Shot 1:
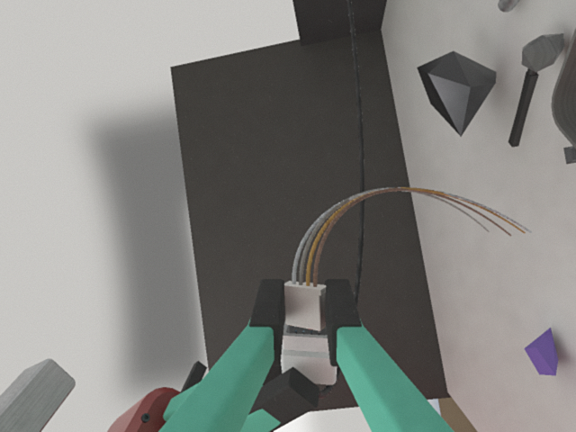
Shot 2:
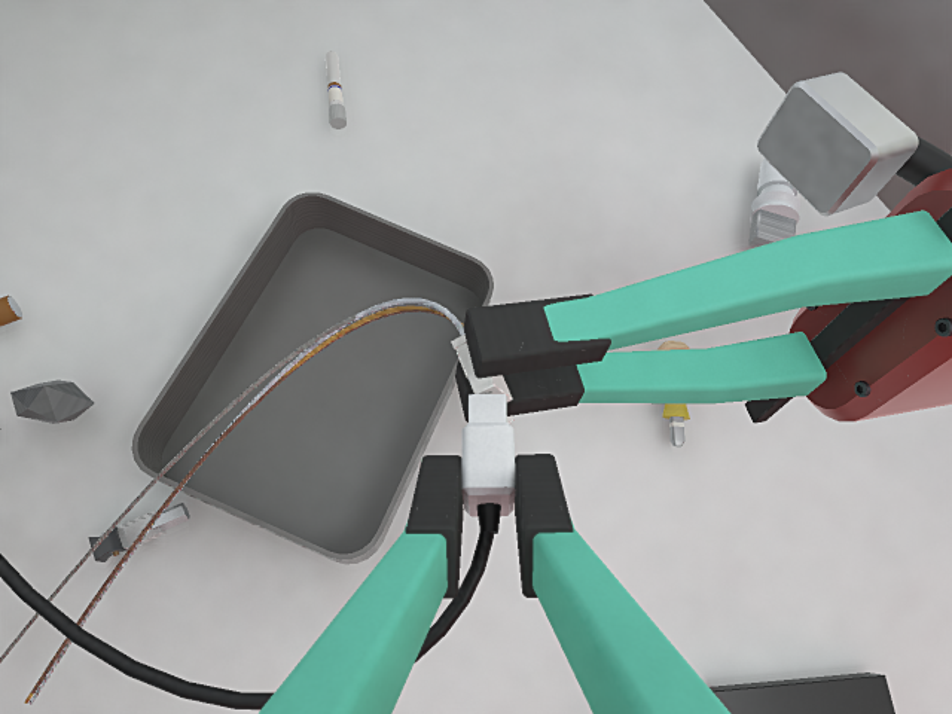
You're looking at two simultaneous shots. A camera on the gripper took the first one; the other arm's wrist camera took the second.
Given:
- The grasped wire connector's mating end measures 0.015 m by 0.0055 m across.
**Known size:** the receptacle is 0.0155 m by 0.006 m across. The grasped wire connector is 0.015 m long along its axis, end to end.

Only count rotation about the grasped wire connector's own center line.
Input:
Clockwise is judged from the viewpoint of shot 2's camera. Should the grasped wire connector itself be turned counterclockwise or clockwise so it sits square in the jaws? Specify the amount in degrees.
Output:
clockwise, 30°
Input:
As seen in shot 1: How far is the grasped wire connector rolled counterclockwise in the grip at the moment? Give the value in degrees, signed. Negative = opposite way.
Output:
-30
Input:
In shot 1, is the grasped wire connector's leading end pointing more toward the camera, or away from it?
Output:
away
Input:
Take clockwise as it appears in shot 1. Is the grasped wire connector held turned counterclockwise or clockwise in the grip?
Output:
clockwise
